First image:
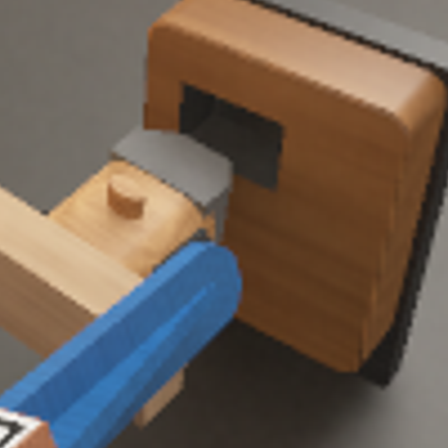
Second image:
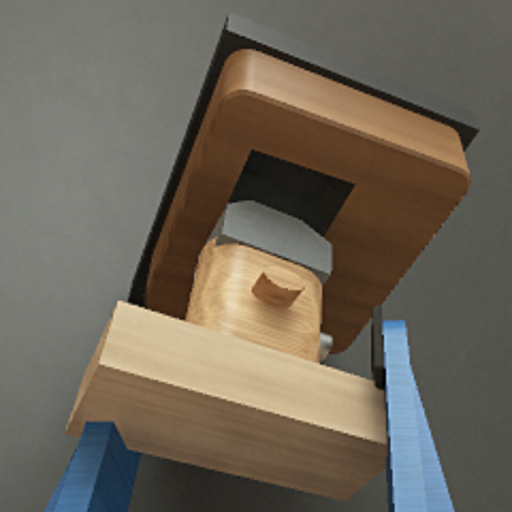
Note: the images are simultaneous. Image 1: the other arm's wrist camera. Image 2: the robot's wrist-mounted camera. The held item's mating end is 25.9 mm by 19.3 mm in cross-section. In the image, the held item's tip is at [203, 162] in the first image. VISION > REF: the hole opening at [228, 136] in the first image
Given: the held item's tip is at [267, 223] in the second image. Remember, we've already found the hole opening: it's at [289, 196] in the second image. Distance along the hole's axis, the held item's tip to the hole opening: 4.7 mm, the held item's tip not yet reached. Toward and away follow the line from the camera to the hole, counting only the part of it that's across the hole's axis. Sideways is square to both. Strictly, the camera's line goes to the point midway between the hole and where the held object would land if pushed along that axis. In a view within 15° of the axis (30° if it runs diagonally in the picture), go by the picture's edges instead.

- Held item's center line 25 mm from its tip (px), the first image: [137, 221]
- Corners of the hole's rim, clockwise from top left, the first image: [181, 81], [285, 125], [275, 192], [177, 147]
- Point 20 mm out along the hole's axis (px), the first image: [180, 183]
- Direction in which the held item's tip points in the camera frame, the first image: [0.67, -0.51, 0.54]
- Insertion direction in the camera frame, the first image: [0.63, -0.51, 0.58]
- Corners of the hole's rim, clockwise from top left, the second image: [251, 149], [355, 184], [322, 238], [224, 209]
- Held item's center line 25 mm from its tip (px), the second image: [258, 300]
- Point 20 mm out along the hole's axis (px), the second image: [289, 254]
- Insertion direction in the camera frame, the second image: [-0.06, -0.73, 0.68]
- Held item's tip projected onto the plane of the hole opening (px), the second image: [268, 210]
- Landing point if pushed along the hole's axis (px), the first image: [214, 151]
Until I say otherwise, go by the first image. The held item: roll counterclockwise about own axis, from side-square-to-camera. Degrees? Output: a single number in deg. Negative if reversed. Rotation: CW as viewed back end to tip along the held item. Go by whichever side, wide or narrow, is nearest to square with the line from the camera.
+27
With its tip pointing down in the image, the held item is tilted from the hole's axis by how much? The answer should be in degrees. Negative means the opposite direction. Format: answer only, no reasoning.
+2
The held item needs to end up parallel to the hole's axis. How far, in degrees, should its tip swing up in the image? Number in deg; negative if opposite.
+2
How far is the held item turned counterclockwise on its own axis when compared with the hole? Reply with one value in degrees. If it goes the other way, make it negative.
-3
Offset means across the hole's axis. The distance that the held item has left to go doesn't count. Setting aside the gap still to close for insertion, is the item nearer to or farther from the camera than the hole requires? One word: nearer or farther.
farther
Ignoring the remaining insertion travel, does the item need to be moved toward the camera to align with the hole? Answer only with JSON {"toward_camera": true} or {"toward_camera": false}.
{"toward_camera": true}
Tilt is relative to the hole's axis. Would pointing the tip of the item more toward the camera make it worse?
Yes
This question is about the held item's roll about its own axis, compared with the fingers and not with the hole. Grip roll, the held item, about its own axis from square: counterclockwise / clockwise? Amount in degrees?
29° clockwise
